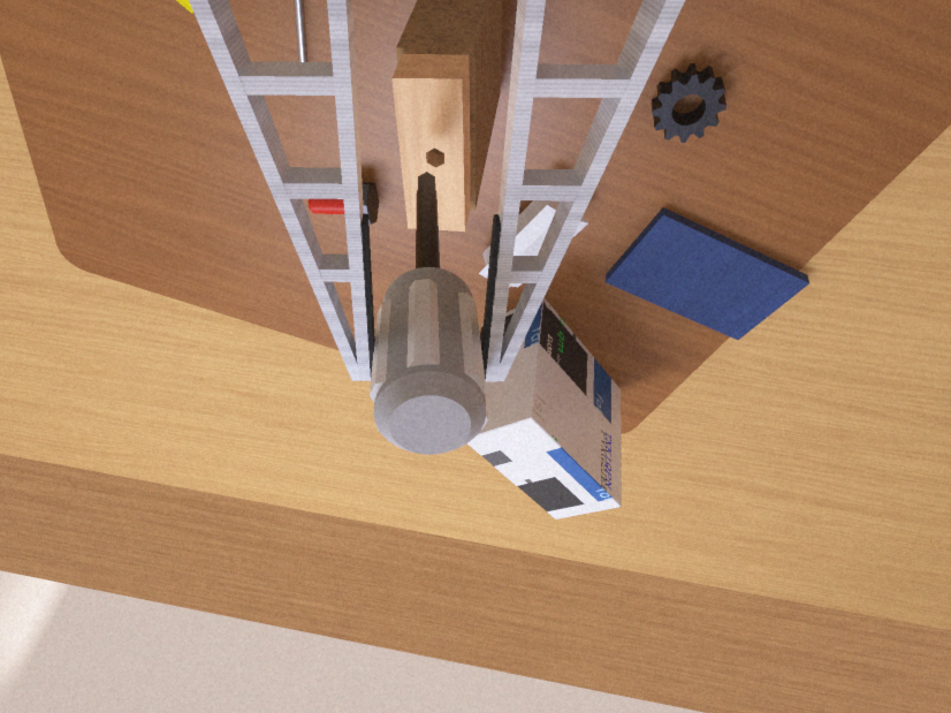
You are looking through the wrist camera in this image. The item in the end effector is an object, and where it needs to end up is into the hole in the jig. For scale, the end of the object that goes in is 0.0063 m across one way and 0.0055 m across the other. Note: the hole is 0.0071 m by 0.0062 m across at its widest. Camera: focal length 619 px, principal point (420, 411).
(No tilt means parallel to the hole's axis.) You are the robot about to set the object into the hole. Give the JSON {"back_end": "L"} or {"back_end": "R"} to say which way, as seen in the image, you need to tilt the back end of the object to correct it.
{"back_end": "L"}
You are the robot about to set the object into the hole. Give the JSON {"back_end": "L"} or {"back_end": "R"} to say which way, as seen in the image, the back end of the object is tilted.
{"back_end": "R"}
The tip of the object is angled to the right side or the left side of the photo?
It is angled to the left side.
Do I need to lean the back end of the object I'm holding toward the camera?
No.
